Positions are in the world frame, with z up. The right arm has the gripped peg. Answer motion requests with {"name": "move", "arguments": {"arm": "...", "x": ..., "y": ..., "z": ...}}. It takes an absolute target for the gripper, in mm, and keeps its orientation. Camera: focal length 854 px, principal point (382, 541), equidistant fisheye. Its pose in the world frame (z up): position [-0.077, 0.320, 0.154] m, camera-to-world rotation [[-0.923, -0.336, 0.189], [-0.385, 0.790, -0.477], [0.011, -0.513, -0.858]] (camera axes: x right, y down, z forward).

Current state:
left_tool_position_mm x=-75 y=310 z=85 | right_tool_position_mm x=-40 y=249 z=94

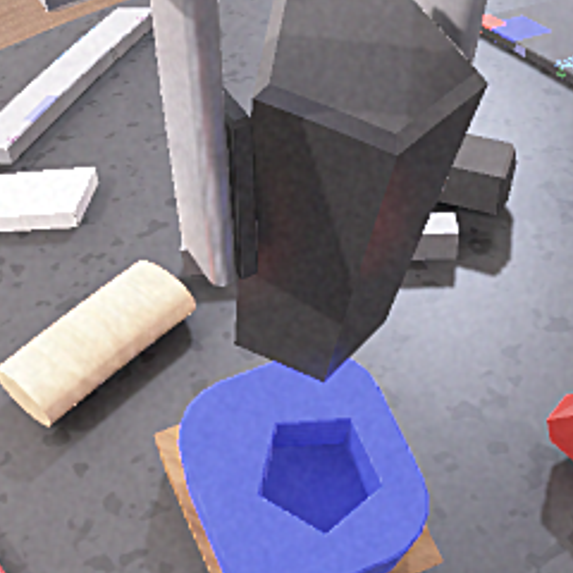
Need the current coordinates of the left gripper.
x=-75 y=310 z=85

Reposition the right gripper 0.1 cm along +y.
{"name": "move", "arguments": {"arm": "right", "x": -40, "y": 250, "z": 94}}
